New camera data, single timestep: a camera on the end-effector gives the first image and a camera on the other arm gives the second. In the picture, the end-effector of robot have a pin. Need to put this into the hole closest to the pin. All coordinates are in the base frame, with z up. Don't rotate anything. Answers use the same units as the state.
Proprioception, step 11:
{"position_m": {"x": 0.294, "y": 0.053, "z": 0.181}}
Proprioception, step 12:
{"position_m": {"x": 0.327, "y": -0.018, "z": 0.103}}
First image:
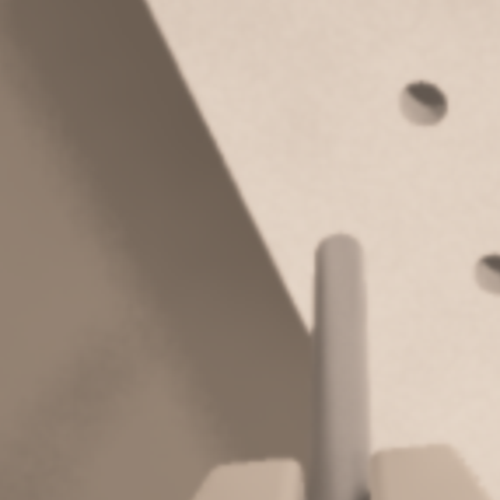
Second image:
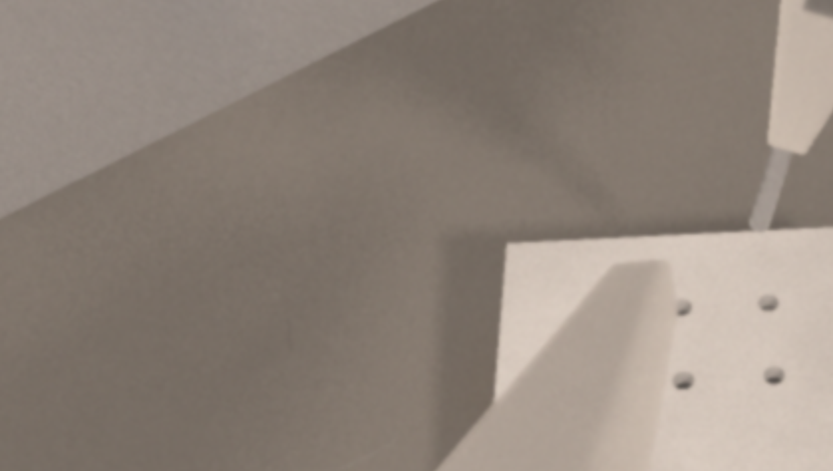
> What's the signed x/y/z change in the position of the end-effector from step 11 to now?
{"x": 0.033, "y": -0.071, "z": -0.078}

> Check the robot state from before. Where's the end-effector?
{"x": 0.327, "y": -0.018, "z": 0.103}
